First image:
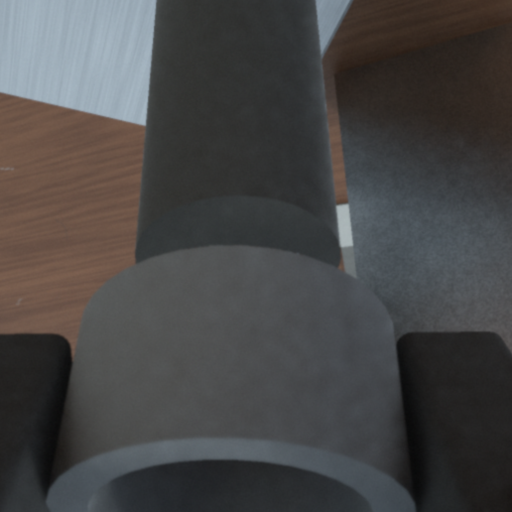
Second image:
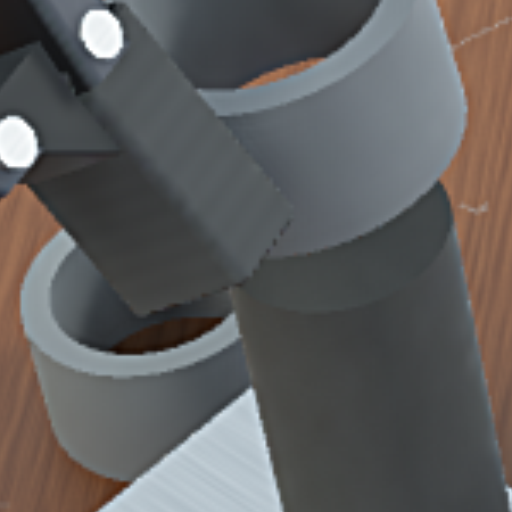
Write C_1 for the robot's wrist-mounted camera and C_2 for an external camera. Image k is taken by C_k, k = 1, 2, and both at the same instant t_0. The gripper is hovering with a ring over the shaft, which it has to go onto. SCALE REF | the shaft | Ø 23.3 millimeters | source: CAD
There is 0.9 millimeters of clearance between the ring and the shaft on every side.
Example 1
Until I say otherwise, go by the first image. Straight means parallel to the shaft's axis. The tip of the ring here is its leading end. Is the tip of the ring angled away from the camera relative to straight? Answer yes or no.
yes

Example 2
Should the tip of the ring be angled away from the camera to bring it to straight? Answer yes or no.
no

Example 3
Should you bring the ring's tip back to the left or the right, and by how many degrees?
The left, 2°

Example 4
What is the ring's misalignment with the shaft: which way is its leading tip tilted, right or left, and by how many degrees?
Right, 2 degrees

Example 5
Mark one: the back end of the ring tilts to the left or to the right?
left

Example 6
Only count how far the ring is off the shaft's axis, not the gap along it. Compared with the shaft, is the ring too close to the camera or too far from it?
Too close
